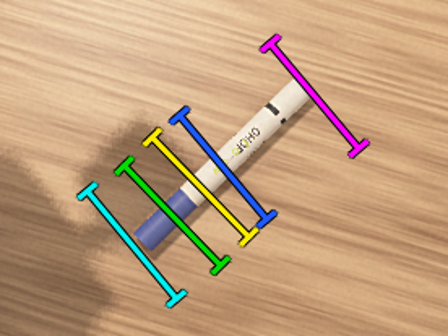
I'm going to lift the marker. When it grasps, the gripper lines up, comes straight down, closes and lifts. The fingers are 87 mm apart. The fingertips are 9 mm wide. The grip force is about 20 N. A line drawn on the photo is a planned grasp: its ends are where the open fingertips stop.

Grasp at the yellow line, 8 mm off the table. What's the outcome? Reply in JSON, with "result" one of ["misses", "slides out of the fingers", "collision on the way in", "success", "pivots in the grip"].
{"result": "success"}
